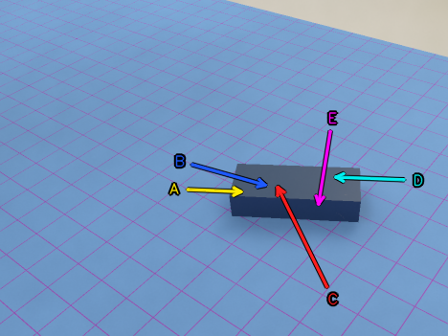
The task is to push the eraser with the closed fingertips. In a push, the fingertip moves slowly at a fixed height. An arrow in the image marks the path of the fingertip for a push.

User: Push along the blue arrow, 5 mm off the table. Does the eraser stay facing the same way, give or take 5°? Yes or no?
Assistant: Yes
